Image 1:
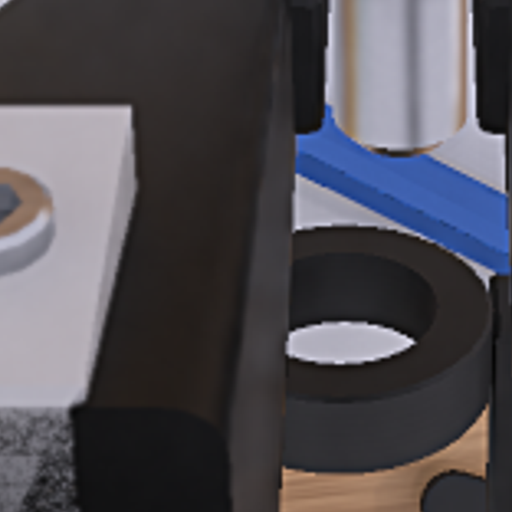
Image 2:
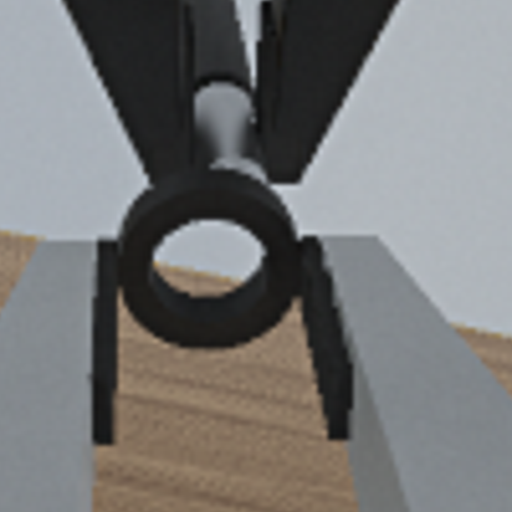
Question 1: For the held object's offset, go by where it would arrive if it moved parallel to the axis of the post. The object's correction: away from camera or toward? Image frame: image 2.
Away from the camera.

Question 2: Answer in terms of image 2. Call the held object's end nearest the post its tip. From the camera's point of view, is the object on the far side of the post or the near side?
The near side

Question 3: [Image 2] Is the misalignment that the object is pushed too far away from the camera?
No

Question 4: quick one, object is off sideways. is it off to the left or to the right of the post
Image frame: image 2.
to the left

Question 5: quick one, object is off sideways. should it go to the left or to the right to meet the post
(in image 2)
to the right
